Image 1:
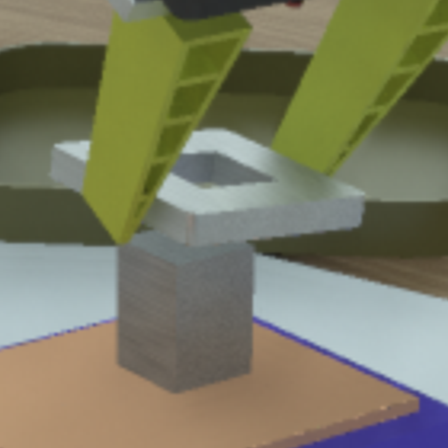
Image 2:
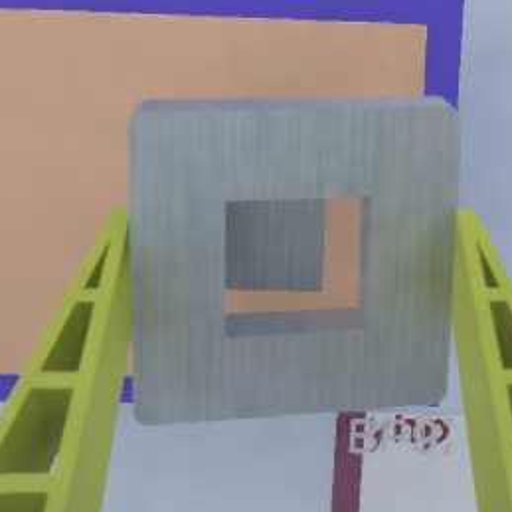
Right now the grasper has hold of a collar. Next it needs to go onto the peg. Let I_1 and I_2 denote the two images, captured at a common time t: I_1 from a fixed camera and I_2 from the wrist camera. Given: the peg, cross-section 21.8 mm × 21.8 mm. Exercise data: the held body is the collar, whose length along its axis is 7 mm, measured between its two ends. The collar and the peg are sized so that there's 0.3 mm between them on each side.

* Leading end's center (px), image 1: (204, 201)
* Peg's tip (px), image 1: (185, 242)
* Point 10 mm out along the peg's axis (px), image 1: (186, 199)
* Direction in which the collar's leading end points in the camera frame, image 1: [-0.13, 0.93, 0.34]
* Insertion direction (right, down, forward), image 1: [-0.01, 0.93, 0.38]
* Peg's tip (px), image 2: (262, 230)
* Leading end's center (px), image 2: (292, 247)
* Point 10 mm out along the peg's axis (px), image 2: (259, 252)
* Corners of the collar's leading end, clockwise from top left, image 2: (131, 99), (449, 95), (434, 378), (137, 399)
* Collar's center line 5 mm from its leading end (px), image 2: (296, 260)
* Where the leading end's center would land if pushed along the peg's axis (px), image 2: (293, 229)
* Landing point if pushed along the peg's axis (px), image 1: (204, 237)

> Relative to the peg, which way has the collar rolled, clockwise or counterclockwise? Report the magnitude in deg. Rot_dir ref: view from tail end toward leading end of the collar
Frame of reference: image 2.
Counterclockwise, 1°

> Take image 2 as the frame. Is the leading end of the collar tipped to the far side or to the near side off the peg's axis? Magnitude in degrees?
Near side, 3°

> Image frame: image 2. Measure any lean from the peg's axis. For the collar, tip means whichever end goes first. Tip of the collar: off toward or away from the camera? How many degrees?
Toward, 3°

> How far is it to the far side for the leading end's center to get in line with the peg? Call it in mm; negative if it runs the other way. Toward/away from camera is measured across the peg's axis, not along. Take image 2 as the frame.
1

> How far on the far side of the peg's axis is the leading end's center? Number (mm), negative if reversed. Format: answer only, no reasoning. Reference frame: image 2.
-1

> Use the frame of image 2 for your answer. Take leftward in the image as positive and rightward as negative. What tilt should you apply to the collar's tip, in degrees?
-7°

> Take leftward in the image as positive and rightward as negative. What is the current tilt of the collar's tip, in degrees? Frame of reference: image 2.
7°

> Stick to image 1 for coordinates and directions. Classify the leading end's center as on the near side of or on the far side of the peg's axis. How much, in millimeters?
Far side, 4 mm
